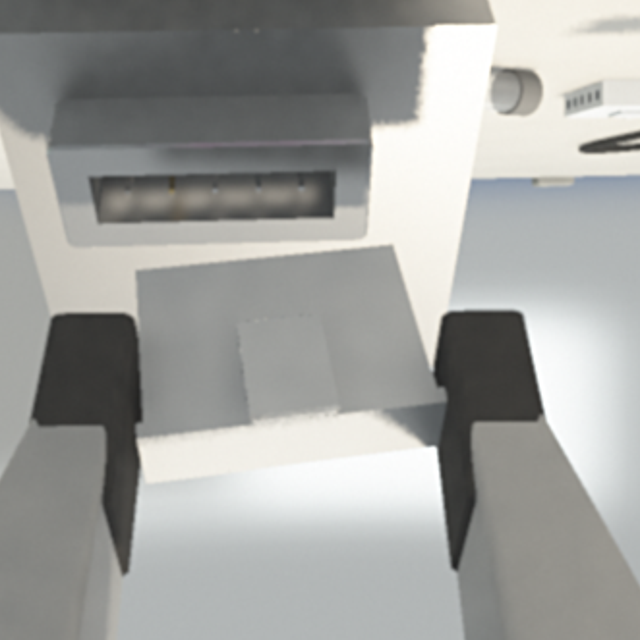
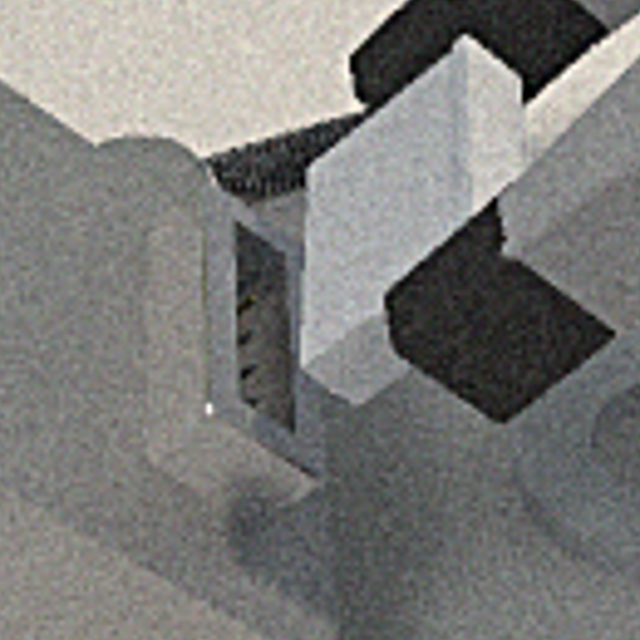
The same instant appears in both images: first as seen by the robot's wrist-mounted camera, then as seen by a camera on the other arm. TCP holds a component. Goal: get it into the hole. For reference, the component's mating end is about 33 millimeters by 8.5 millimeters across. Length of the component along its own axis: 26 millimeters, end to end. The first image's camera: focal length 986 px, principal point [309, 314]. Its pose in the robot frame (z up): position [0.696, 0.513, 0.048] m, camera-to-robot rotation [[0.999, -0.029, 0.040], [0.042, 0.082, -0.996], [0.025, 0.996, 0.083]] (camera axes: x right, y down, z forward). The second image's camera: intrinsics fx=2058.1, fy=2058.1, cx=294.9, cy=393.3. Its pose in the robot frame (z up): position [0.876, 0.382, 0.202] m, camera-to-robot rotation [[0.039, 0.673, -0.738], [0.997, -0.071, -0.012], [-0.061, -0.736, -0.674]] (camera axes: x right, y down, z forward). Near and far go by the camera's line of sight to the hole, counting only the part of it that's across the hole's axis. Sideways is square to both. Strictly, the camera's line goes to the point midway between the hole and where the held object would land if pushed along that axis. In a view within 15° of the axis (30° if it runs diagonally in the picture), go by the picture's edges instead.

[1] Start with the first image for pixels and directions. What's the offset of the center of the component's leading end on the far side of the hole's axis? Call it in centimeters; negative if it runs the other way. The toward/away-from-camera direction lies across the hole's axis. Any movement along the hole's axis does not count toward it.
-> 0.20
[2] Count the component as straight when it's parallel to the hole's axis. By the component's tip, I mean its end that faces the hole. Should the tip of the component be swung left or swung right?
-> It should be swung right.
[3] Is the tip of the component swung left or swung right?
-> It's swung left.
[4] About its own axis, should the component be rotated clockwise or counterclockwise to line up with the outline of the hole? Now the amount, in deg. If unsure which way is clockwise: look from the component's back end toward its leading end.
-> 0 degrees
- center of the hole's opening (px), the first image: [214, 197]
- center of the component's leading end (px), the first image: [266, 278]
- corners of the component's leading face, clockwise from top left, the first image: [135, 268], [392, 242], [388, 287], [143, 313]
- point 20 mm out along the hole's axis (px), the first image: [212, 305]
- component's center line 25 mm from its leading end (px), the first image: [293, 434]
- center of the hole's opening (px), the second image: [263, 322]
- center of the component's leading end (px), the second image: [330, 283]
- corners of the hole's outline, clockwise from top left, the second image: [233, 218], [286, 254], [296, 436], [239, 399]
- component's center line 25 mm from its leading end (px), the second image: [491, 162]
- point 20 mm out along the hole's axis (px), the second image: [380, 221]
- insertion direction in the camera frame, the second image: [-0.68, 0.56, 0.48]
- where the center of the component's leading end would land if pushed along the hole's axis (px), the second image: [251, 350]
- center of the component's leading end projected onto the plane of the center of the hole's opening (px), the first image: [264, 208]
